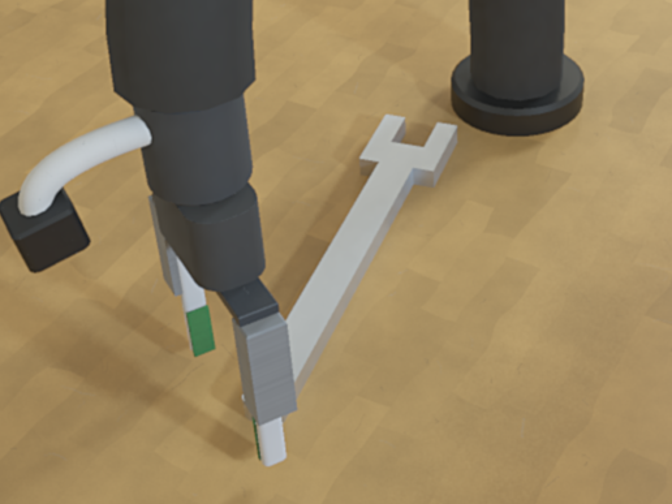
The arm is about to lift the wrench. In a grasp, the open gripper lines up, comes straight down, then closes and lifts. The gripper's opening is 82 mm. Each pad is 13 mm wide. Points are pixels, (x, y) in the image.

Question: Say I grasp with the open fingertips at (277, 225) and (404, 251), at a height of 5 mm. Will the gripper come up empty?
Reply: No.
